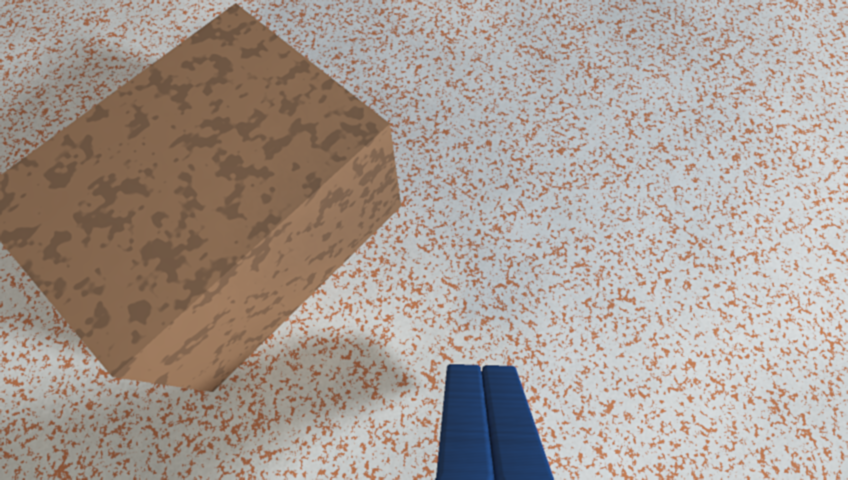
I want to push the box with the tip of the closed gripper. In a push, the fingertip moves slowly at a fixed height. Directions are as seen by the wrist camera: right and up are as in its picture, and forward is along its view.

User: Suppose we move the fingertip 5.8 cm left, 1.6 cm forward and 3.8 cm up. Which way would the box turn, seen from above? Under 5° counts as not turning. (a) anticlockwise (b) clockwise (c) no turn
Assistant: c

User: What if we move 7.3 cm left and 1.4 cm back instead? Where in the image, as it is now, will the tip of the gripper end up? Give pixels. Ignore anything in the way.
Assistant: [85, 412]
